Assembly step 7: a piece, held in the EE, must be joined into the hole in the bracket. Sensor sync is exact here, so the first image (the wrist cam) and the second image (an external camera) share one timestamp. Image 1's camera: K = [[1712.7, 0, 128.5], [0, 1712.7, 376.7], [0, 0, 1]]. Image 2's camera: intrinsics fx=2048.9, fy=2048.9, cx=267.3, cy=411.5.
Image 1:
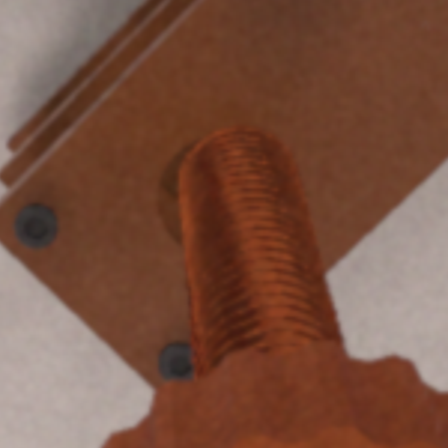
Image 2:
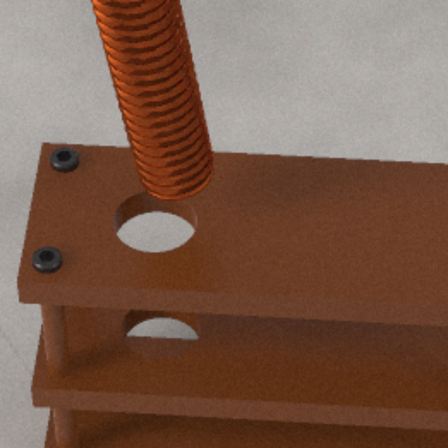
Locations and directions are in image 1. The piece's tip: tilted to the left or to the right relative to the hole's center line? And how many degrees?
Right, 1 degree
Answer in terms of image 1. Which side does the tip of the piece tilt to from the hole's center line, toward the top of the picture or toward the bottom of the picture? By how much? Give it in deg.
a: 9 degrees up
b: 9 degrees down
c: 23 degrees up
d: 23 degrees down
a
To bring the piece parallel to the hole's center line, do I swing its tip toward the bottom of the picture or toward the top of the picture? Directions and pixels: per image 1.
Down
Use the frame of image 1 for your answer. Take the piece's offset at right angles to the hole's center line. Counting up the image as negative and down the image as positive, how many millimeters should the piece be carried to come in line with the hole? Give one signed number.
+5 mm
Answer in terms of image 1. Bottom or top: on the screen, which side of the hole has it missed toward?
top
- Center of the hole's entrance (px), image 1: (219, 197)
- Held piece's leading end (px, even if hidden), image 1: (239, 180)
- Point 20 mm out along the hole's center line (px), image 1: (229, 229)
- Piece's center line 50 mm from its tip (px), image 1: (266, 346)
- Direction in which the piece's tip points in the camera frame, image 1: [0.00, -0.45, 0.89]
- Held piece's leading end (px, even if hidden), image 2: (177, 171)
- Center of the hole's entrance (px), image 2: (155, 220)
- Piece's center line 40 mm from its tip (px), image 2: (144, 35)
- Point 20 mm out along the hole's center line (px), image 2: (151, 151)
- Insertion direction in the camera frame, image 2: [-0.01, 0.61, 0.79]
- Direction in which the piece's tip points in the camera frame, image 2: [0.11, 0.53, 0.84]
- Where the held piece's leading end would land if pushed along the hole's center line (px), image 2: (178, 214)
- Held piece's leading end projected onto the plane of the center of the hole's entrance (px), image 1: (232, 163)
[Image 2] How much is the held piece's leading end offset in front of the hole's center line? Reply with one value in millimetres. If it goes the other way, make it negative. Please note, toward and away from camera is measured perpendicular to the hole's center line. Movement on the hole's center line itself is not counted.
-2
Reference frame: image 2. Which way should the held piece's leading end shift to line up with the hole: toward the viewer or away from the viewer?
Toward
